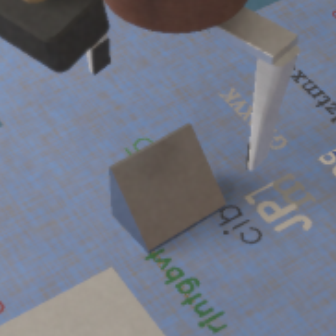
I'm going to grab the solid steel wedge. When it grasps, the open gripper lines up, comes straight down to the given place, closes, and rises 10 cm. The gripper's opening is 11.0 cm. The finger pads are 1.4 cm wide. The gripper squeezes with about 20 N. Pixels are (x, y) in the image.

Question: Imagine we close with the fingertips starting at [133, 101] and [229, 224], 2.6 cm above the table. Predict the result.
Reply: It swings in the fingers, since they grip too far from its center of mass.
